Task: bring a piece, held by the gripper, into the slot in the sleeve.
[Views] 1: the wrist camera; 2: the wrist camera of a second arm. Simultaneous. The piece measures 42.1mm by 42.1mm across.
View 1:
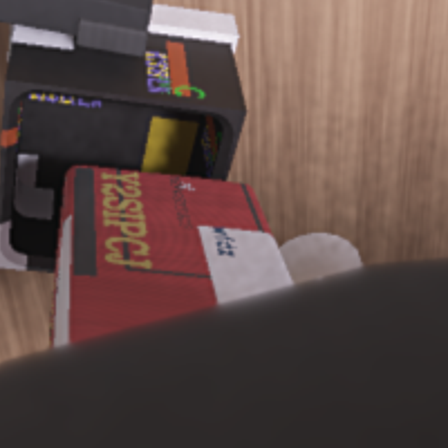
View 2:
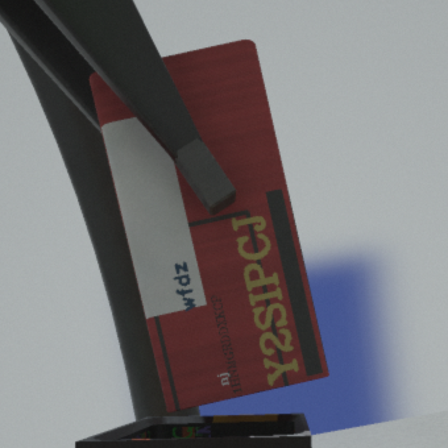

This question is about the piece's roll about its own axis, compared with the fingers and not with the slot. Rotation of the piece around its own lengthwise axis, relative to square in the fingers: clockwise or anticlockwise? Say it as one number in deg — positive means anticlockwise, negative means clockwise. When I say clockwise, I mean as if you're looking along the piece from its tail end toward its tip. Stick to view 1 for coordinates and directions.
-7

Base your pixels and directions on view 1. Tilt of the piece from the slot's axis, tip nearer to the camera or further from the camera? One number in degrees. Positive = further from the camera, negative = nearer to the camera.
11

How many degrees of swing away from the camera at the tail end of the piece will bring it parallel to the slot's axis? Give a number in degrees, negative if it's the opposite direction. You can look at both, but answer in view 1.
11

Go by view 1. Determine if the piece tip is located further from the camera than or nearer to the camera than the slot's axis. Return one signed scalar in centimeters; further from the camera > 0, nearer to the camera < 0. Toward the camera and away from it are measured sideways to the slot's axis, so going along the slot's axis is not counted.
1.22

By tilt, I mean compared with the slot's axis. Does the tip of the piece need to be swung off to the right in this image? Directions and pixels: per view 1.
Yes.
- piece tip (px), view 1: x=148, y=258
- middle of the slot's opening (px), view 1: x=110, y=195
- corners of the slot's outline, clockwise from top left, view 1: x=19, y=95, x=228, y=122, x=185, y=277, x=6, y=258
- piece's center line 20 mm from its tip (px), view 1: x=154, y=304
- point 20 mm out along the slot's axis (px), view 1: x=110, y=251
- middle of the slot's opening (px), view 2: x=212, y=424
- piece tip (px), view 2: x=253, y=391
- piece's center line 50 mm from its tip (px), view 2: x=214, y=222
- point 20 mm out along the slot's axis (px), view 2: x=210, y=350
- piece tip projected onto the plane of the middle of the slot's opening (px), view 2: x=254, y=419
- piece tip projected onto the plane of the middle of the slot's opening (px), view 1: x=147, y=235

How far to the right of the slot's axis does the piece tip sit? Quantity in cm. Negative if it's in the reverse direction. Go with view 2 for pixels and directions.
1.16

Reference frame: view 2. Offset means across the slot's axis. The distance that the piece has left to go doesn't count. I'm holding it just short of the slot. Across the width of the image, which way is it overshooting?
To the right.
